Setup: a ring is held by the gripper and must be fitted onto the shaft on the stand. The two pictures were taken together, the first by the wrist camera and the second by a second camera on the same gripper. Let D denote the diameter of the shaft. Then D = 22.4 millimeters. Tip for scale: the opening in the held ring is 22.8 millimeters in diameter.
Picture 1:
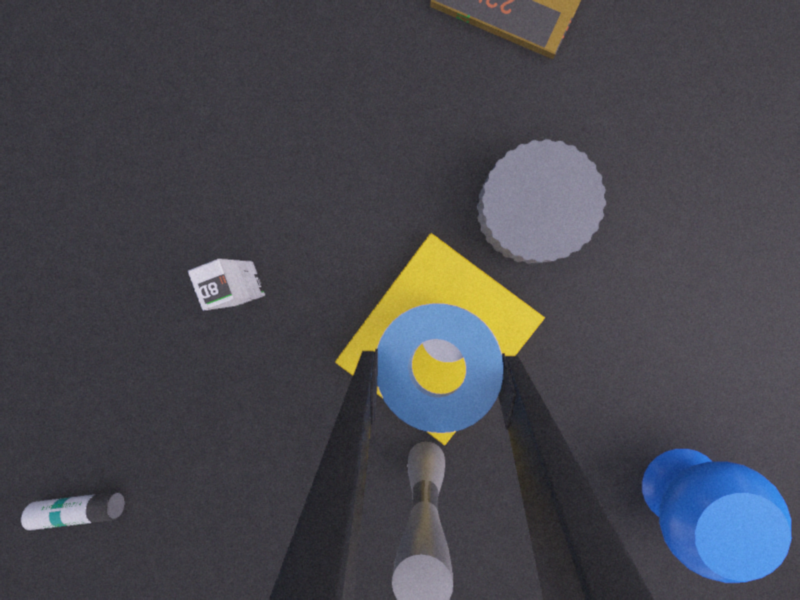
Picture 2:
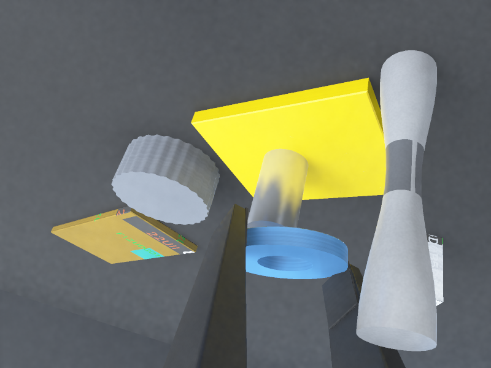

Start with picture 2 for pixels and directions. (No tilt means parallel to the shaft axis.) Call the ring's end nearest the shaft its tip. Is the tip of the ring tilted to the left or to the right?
The tip is tilted to the left.
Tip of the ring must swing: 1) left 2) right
2
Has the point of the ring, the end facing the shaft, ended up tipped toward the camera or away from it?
Toward the camera
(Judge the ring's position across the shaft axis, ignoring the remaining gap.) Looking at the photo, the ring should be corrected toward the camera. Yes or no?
No
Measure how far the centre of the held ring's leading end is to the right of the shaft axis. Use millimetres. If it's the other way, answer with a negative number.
7.9
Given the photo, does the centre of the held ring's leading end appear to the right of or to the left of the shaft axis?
right
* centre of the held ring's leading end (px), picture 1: (439, 365)
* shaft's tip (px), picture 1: (448, 336)
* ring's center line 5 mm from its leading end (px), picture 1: (437, 367)
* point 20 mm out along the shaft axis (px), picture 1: (449, 343)
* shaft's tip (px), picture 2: (270, 233)
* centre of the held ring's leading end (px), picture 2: (286, 247)
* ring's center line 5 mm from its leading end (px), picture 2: (285, 258)
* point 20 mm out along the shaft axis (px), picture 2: (260, 275)
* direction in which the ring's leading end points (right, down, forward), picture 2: [0.10, -0.90, 0.43]
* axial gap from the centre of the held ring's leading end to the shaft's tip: 8.8 mm
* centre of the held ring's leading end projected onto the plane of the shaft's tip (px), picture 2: (289, 228)
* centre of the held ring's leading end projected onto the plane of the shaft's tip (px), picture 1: (439, 361)
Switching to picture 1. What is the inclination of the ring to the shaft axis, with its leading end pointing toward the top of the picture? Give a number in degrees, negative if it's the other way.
-3
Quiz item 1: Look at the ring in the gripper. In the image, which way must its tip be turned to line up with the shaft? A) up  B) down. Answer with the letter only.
A
